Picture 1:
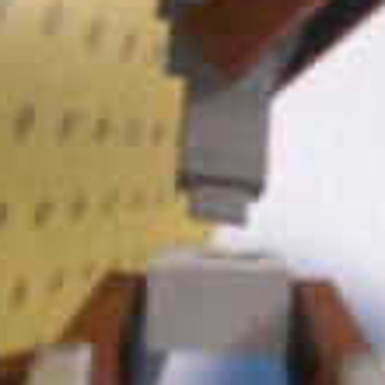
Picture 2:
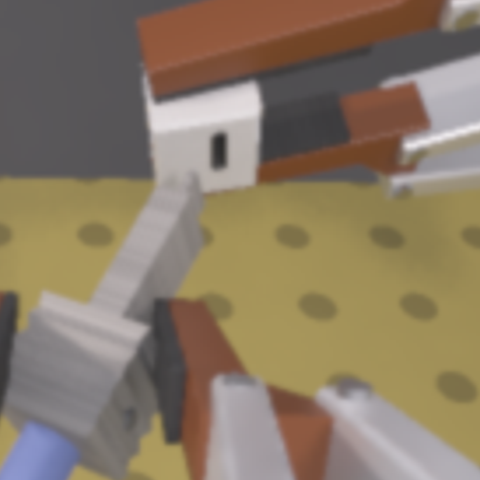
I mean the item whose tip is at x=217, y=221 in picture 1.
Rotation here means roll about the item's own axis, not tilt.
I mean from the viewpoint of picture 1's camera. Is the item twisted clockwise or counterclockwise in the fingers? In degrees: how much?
Clockwise, 19°
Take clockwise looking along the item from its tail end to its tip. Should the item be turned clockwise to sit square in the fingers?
Yes
